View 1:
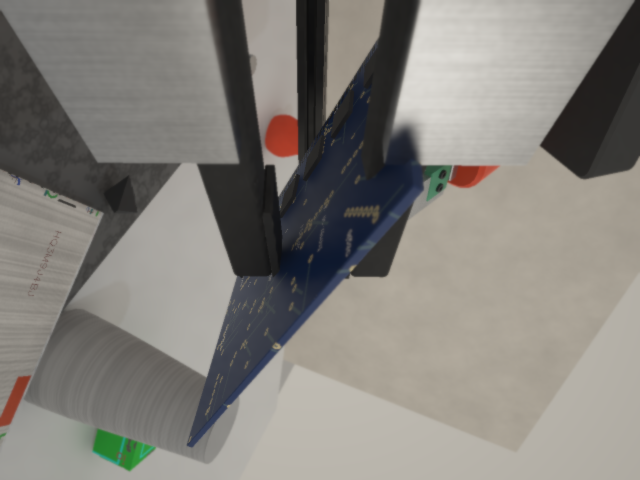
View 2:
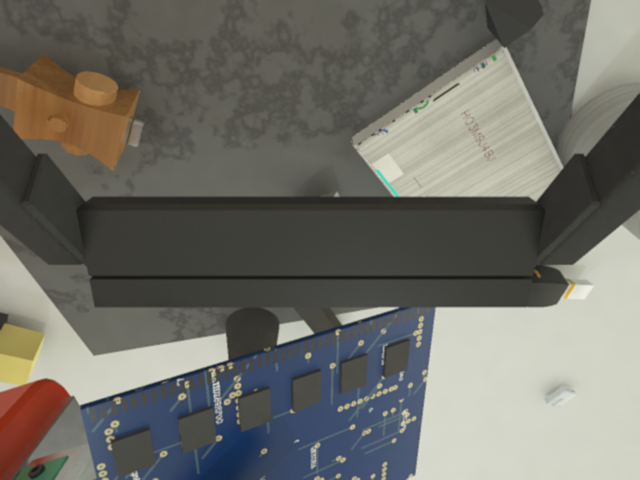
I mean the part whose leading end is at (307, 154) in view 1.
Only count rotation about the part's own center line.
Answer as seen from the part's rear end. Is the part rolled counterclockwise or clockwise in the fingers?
Clockwise
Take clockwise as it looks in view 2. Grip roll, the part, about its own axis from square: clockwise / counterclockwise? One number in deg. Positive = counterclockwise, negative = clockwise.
28
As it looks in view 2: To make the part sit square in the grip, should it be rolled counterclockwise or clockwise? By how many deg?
Clockwise, 28 degrees
